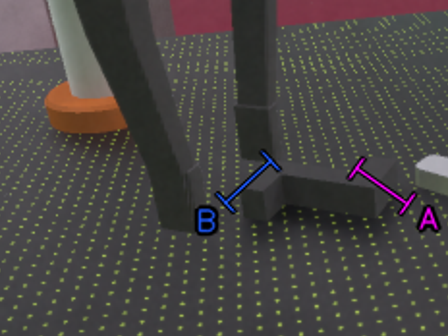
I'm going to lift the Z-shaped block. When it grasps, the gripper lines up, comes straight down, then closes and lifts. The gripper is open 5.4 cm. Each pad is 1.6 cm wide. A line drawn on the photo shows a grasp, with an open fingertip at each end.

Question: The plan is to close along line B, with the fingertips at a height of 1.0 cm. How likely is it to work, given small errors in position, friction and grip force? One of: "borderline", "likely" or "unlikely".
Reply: unlikely
